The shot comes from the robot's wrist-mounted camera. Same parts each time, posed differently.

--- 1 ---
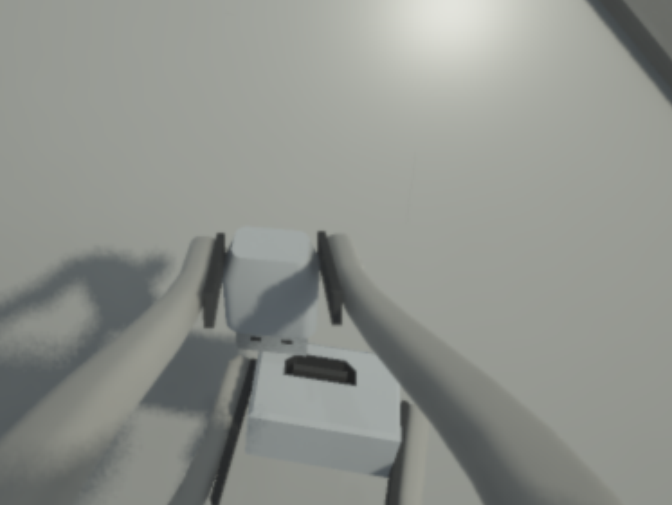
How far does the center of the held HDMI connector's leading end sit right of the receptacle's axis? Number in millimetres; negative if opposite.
-10.4
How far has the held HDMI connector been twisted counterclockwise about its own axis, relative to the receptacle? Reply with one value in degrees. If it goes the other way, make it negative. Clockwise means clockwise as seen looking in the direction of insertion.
1

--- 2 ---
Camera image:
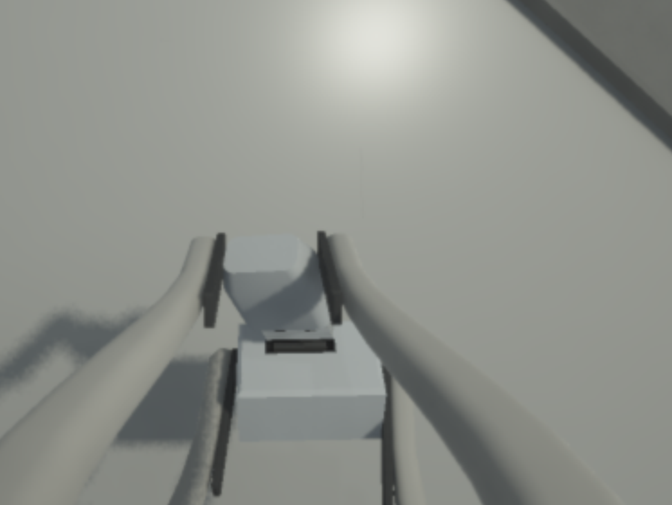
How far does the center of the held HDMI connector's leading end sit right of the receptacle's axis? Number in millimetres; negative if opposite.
0.1
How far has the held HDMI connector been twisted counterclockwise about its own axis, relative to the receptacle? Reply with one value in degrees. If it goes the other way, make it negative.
-9
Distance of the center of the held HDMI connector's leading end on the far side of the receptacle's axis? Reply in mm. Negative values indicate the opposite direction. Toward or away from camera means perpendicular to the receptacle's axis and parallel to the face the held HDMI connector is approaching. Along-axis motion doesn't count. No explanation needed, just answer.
-1.7

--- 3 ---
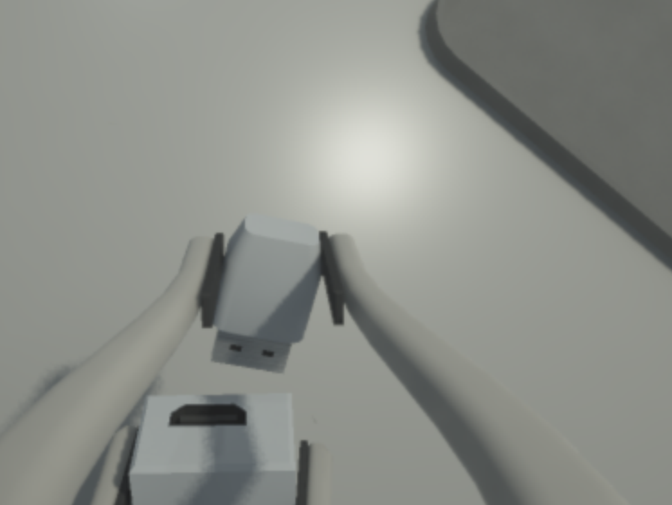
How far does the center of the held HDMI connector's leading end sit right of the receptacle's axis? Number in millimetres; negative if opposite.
8.1
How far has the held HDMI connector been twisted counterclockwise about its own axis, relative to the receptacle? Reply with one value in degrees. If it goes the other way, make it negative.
0
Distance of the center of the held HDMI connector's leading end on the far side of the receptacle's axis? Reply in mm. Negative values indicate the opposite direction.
1.6

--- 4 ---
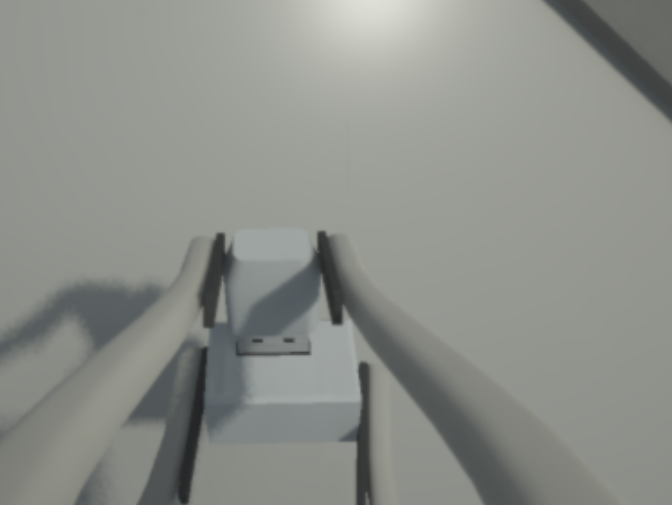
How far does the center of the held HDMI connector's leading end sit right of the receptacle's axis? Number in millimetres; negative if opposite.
0.0
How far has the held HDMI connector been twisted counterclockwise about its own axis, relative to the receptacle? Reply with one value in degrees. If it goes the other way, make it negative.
0
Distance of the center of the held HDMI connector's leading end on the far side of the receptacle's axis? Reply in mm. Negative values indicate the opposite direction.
0.0

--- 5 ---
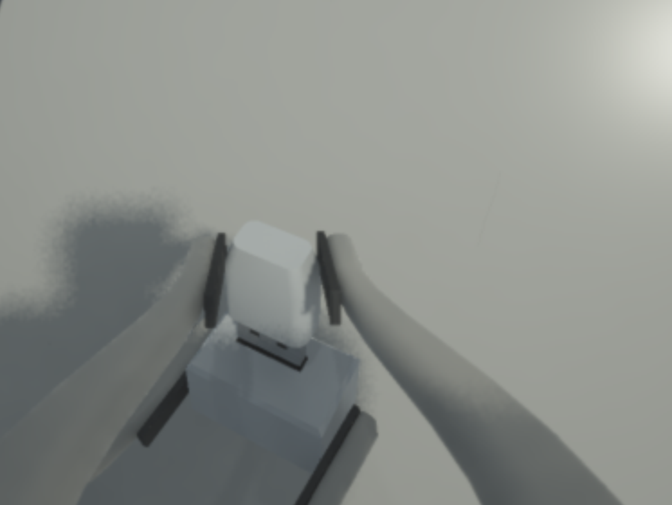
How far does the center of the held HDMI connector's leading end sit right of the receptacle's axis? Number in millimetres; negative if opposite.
0.1
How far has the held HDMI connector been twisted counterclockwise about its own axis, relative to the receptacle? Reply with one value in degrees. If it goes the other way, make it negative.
0
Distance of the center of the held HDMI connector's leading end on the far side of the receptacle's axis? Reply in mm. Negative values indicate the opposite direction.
0.0

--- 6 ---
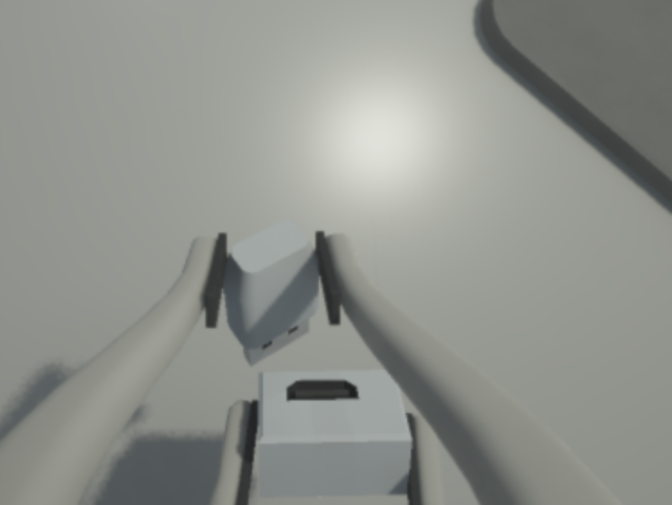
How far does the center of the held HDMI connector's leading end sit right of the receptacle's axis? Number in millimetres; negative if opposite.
-9.7
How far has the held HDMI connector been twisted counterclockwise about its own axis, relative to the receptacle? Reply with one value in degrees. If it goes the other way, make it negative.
32
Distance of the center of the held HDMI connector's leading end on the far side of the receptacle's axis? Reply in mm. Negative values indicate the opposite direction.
0.1

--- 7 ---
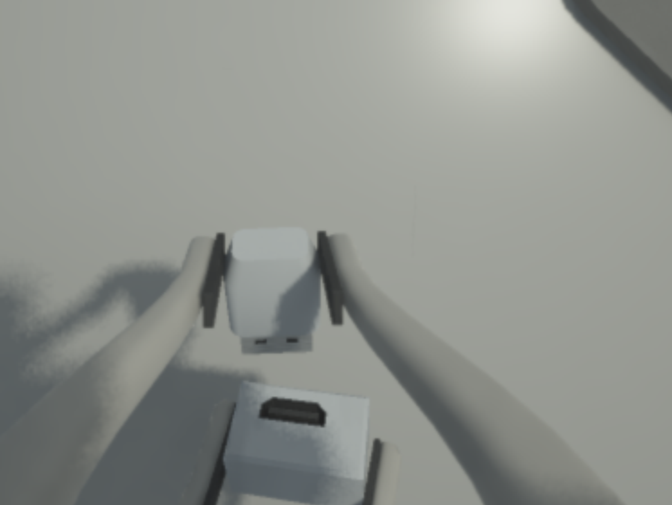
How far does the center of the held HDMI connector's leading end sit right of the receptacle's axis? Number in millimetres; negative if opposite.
-1.7
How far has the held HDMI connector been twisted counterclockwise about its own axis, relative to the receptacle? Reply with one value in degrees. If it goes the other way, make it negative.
11
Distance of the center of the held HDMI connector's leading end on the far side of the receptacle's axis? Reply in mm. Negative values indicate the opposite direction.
0.4
